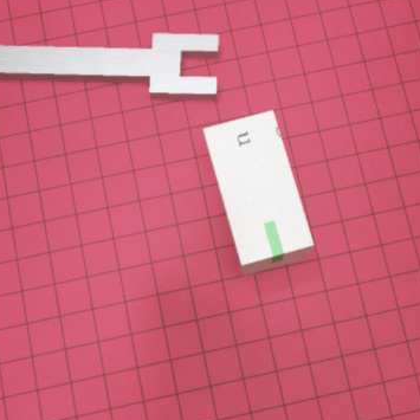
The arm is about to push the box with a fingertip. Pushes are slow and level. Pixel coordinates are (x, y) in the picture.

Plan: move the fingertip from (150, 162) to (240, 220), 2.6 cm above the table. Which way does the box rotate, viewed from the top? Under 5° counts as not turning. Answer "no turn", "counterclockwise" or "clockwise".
counterclockwise
